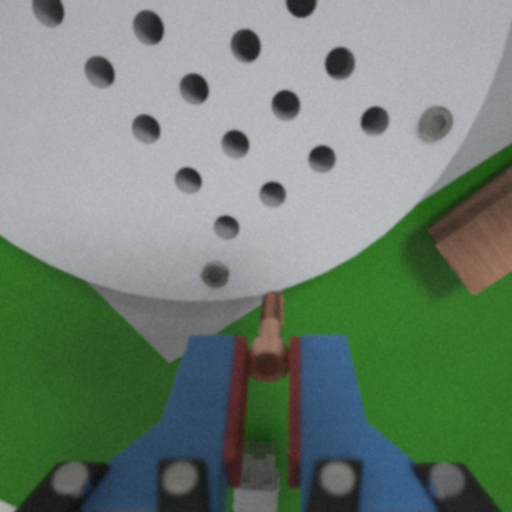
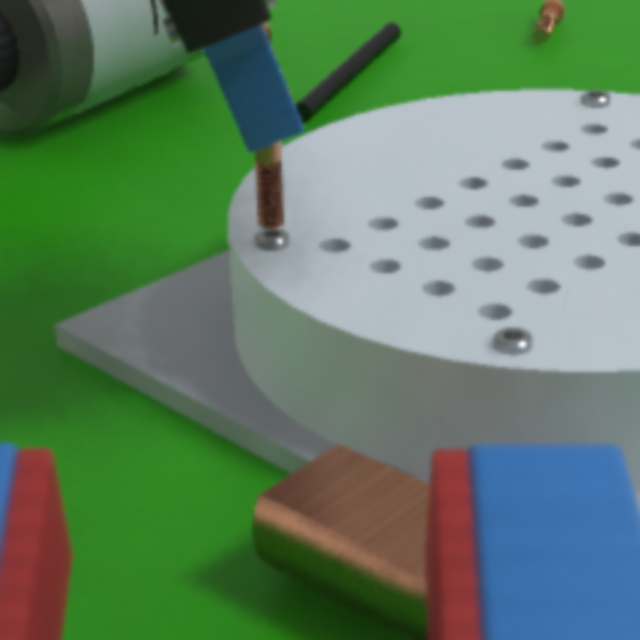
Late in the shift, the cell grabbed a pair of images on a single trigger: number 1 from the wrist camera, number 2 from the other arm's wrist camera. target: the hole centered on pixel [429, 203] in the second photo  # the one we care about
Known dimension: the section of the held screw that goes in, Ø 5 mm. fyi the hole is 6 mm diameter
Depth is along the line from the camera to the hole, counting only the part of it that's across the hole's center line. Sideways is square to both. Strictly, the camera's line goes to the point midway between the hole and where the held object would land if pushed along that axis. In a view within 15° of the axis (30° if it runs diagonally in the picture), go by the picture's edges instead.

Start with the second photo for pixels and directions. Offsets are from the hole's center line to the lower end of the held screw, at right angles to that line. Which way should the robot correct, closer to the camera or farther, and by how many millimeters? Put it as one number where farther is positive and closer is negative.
+32 mm
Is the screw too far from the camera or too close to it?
Too close to the camera, by 32 mm.
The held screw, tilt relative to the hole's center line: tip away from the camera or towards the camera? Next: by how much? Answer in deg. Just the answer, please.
0.0°
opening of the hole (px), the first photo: x=146, y=129
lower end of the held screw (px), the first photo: x=273, y=299
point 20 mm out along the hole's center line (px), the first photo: x=116, y=148
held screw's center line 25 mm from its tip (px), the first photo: x=268, y=363
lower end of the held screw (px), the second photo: x=271, y=224
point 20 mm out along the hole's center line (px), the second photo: x=429, y=108
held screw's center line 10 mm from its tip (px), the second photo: x=268, y=172
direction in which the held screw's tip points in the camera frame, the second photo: [0.03, 0.87, 0.49]
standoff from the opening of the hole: 11 mm
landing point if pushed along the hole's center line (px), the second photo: x=273, y=277
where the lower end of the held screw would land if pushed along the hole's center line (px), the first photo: x=275, y=279
